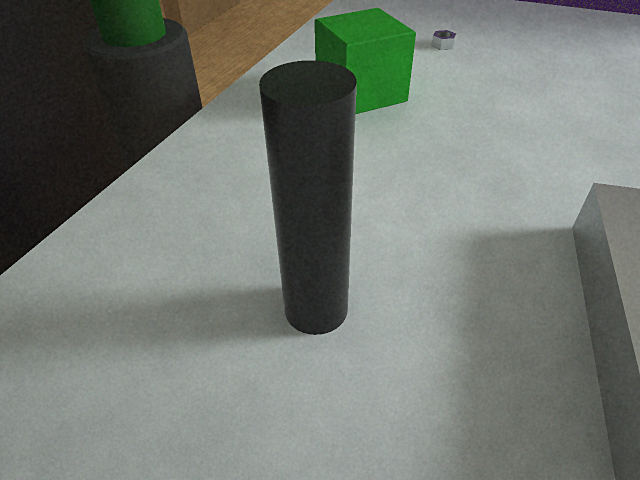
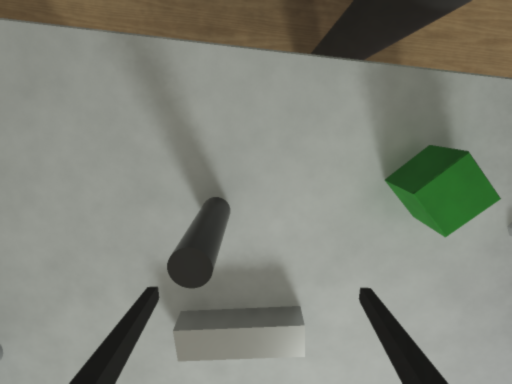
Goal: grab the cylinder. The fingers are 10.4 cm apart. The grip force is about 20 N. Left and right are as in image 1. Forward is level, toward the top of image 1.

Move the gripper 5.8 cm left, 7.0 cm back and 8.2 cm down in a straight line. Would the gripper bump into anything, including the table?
No.
